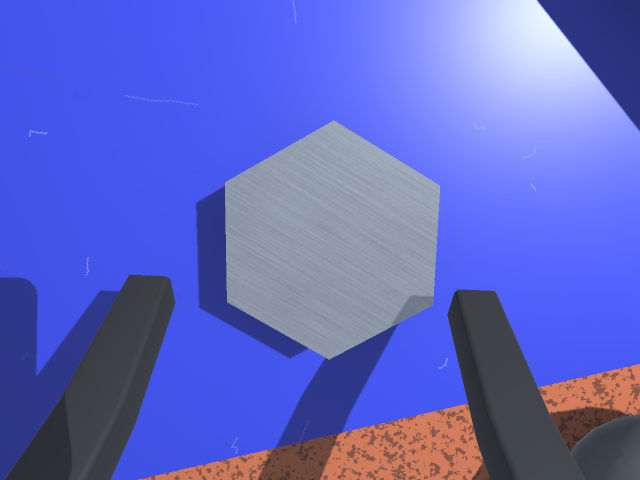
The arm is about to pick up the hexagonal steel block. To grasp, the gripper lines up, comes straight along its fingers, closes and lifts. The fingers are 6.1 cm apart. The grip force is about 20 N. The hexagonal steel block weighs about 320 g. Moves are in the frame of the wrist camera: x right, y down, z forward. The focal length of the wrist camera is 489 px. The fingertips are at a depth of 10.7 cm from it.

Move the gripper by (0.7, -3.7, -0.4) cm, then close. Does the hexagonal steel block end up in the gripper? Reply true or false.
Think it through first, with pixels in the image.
Open fingertips: (198, 115) and (487, 129)
Their height above the table: 2.8 cm
Way in: clear.
Between the pads: nothing. They close 0.8 cm short of it.
Answer: false

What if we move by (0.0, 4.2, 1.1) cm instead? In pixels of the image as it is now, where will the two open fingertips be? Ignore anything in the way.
(186, 460) and (438, 470)
